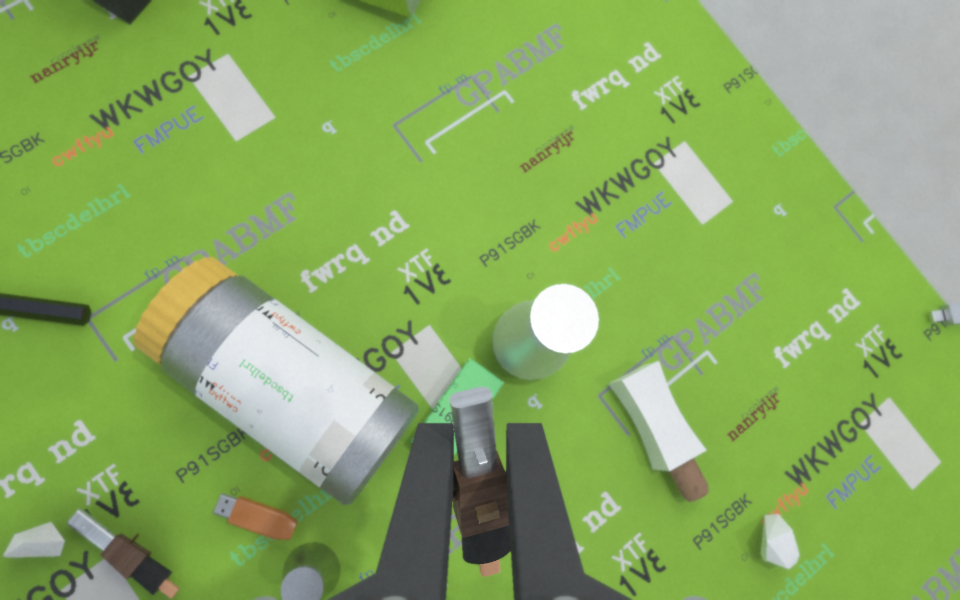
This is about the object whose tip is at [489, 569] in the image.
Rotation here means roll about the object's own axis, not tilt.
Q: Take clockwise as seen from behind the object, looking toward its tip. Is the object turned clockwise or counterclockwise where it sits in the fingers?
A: counterclockwise

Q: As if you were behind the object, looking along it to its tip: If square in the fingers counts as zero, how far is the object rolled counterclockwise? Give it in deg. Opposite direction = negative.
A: 15

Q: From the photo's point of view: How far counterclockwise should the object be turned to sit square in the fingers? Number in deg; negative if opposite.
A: -15

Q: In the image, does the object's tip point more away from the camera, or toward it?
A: away

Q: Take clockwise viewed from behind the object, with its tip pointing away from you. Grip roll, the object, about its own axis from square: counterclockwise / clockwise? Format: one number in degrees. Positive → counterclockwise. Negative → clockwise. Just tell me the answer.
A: 15
